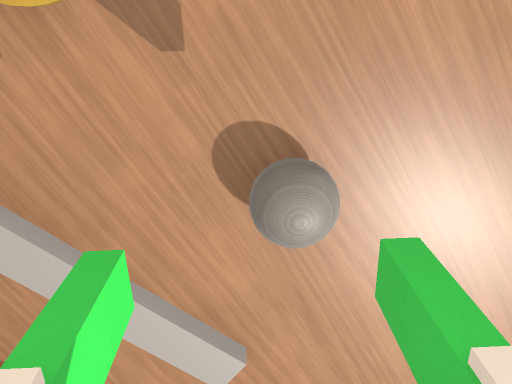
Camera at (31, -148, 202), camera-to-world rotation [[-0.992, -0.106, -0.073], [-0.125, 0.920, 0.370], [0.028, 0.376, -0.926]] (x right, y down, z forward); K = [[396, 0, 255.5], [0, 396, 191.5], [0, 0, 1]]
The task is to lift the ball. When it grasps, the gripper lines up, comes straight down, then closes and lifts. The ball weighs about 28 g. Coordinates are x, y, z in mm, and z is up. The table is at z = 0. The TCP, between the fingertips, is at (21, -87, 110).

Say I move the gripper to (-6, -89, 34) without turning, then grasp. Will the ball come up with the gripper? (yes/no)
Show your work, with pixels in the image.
Open fingertips: (234, 184) and (383, 178)
Their height above the table: 34 mm
Way in: clear.
The fingers overlap it by 9 mm from their tips.
They meet a corner or a slope.
That's too steep for friction to hold.
Answer: no
